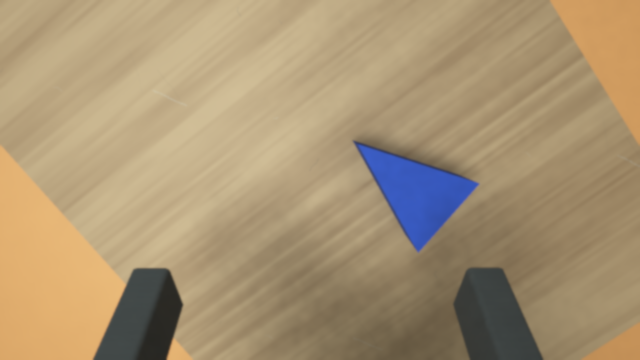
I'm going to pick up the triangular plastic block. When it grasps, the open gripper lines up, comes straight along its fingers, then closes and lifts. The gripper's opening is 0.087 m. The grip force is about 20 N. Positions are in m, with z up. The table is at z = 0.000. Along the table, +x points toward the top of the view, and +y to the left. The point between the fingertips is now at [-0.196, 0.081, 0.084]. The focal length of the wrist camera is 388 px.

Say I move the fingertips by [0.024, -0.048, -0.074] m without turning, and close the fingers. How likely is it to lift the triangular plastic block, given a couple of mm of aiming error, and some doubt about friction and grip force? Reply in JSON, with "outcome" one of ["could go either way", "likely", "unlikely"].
{"outcome": "likely"}
